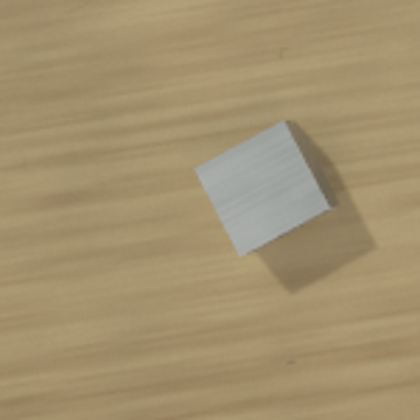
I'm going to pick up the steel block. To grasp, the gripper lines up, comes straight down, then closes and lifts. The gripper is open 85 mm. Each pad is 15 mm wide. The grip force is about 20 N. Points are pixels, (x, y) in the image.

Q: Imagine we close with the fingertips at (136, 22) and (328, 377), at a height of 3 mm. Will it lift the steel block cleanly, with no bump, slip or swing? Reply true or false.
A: true
